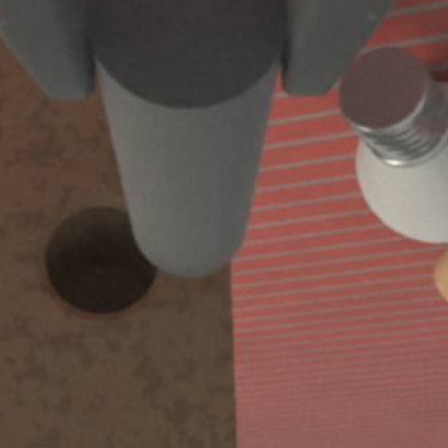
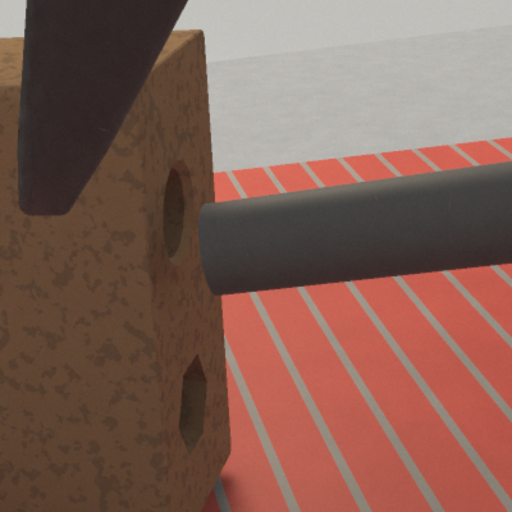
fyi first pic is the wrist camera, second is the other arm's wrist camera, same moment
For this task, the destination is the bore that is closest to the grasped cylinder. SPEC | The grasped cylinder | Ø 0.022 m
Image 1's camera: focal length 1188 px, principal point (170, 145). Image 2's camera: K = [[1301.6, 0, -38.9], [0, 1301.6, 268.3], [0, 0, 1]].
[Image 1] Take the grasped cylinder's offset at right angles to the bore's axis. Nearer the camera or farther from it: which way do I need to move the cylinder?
Nearer the camera.

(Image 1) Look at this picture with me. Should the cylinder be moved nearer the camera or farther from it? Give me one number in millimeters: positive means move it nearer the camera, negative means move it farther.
+4.8 mm

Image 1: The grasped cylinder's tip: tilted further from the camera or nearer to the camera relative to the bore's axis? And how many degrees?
Further, 8°

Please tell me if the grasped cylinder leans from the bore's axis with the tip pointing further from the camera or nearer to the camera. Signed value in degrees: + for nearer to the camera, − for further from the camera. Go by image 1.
-8

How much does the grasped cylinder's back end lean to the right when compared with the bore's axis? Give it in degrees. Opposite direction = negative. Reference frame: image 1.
-4

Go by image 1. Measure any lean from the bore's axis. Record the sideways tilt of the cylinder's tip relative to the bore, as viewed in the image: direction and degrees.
Right, 4°
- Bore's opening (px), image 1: (102, 255)
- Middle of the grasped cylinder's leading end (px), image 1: (189, 219)
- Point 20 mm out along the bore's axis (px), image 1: (102, 219)
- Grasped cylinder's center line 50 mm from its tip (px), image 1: (188, 144)
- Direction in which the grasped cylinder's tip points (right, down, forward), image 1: [0.02, 0.28, 0.96]
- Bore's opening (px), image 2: (179, 213)
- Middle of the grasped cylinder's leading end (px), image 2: (211, 249)
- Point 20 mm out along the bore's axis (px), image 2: (258, 214)
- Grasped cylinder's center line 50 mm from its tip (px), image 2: (434, 221)
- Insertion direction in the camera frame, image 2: [-0.90, -0.04, 0.44]
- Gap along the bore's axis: 12.4 mm
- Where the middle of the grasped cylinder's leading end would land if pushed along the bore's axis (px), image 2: (160, 248)
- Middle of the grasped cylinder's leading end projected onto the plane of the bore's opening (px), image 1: (185, 241)

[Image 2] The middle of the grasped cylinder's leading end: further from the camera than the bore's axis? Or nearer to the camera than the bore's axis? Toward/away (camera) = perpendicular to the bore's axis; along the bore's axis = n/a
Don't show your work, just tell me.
Nearer

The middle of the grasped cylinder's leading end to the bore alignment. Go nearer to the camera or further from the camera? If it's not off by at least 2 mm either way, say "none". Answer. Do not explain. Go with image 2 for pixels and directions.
Further
